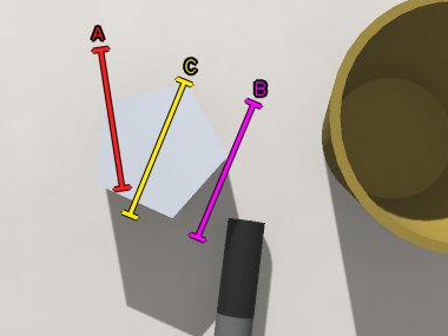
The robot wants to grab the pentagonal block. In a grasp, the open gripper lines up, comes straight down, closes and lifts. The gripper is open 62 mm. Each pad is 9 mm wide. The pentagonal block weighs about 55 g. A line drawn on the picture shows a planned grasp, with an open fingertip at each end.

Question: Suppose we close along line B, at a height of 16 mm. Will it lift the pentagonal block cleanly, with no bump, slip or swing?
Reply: No
